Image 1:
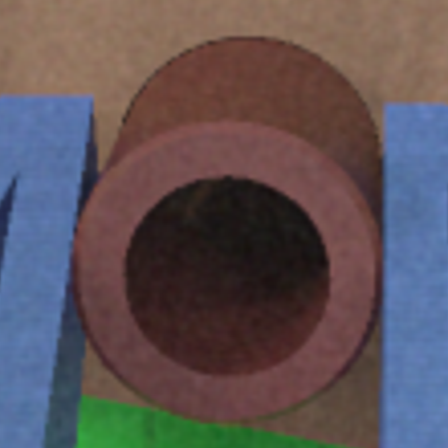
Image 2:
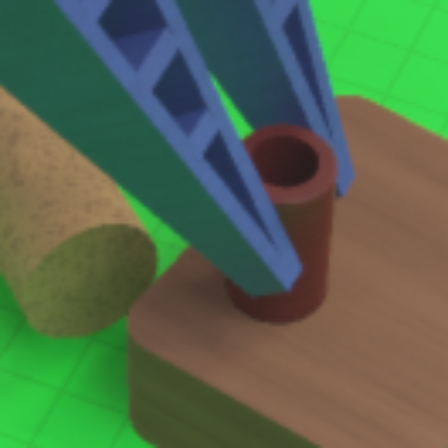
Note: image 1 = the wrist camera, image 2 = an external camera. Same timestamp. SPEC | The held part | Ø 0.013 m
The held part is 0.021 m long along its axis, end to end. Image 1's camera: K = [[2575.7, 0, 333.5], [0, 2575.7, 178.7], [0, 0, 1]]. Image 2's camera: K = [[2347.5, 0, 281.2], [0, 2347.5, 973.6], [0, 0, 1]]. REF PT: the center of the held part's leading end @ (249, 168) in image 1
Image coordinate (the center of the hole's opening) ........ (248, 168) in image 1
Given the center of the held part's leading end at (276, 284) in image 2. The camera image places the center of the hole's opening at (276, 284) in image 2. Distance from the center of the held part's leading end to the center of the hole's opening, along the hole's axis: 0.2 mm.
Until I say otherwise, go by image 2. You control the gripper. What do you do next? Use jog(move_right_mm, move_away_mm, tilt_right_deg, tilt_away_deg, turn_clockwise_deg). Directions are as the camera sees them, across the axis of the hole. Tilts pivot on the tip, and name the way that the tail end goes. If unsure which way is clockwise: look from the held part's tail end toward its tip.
jog(0.0, 0.1, 0, 0, 0)
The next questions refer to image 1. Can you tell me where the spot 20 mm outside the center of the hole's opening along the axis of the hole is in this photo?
(228, 271)
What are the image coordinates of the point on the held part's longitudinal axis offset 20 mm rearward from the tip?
(228, 271)
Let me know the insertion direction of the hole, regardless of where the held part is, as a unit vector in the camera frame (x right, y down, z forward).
[0.01, -0.22, 0.98]
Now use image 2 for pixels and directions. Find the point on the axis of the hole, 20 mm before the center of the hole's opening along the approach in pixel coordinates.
(283, 168)
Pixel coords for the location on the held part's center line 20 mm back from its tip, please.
(284, 167)
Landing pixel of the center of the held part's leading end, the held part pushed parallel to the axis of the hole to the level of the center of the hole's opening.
(276, 285)
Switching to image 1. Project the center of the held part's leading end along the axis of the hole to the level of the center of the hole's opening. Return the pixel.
(249, 167)
